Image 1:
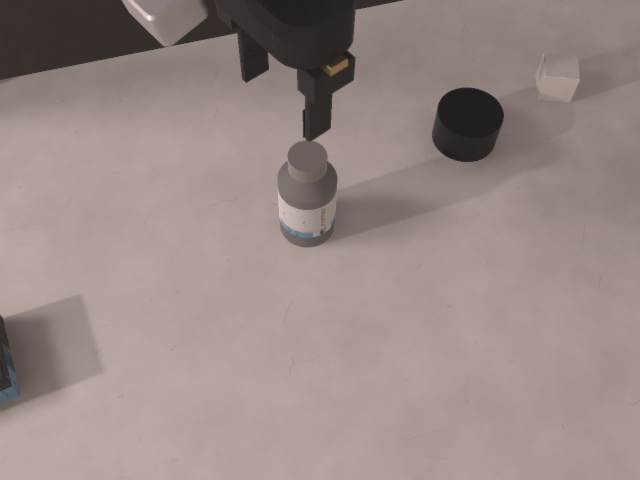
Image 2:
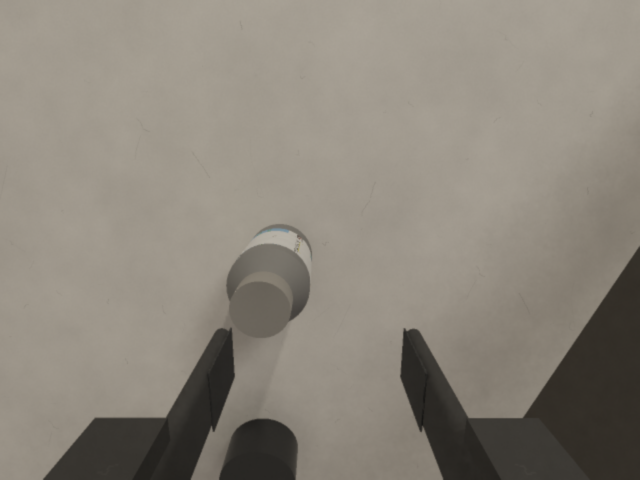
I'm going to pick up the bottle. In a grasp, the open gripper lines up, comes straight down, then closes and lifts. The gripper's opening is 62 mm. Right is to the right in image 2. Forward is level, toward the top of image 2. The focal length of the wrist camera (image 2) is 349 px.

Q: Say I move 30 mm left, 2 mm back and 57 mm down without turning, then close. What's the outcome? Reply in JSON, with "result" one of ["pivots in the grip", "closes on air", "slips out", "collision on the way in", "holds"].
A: {"result": "holds"}

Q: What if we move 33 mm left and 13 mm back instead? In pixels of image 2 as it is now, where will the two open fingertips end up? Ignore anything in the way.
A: (146, 382) and (311, 382)

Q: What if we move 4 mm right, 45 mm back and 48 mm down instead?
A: (267, 377) and (383, 377)

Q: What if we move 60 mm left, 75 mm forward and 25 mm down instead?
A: (80, 142) and (241, 143)

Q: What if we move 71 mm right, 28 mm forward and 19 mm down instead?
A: (416, 264) and (570, 264)
